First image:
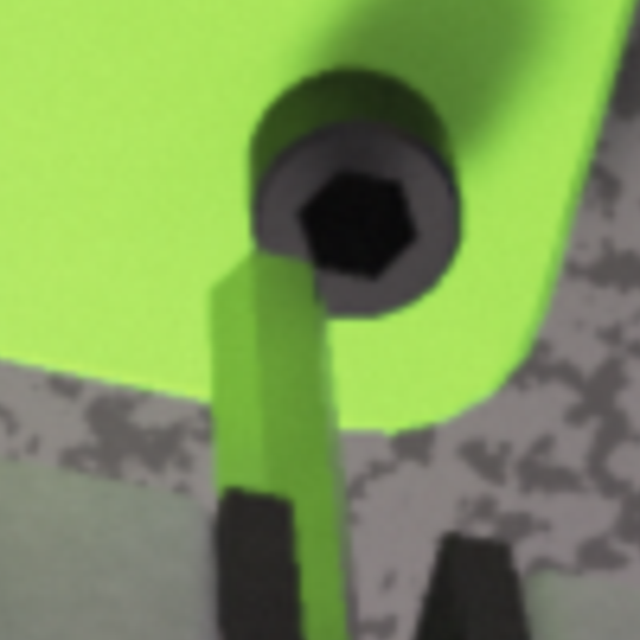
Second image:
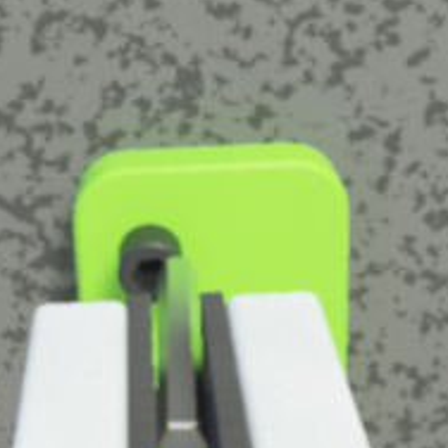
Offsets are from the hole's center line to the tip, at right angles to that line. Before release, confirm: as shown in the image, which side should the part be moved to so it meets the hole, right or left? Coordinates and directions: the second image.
Left
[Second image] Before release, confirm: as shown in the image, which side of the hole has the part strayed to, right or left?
Right
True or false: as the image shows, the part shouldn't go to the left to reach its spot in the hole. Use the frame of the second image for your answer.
False
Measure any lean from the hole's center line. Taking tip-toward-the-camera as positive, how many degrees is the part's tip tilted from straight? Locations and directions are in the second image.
-6 degrees
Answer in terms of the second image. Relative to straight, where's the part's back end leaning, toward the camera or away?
It's leaning toward the camera.
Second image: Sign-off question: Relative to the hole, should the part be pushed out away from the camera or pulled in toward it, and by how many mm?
Out away from the camera, 2 mm
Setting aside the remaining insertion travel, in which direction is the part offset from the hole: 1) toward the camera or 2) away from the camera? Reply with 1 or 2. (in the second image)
1
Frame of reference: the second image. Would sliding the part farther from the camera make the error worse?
No
